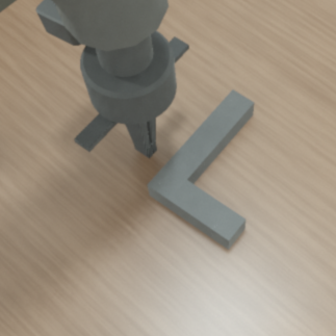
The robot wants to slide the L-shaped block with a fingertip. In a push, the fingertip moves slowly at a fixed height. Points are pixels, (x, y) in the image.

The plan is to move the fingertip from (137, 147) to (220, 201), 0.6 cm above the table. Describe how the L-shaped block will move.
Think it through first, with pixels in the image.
In the image, it goes mostly right.
The center of mass is at (204, 169).
The push's line passes below the center of mass.
Pushing right, below the center of mass, turns it counterclockwise.
Answer: It slides, and turns counterclockwise by about 40° (seen from above).
